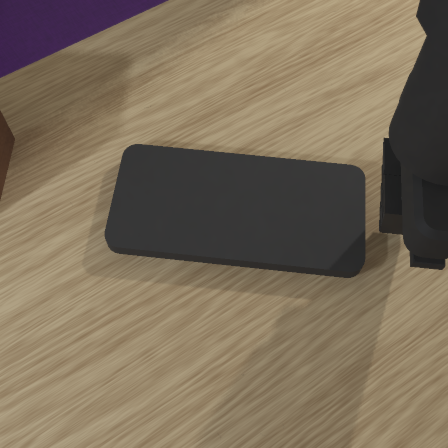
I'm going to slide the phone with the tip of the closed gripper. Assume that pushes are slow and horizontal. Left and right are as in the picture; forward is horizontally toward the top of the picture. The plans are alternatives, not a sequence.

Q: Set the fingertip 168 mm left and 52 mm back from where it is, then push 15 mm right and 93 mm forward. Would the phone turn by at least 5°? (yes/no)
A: yes

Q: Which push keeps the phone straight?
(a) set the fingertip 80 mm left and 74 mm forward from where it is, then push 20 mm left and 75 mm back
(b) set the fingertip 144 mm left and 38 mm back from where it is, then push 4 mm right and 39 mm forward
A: (a)

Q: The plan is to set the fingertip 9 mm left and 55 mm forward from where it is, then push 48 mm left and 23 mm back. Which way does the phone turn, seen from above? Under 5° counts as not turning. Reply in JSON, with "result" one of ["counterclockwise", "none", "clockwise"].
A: {"result": "clockwise"}

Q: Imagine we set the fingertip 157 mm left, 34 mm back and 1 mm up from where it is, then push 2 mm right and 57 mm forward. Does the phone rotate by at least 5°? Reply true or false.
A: true

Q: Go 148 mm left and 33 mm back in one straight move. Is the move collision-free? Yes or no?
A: No
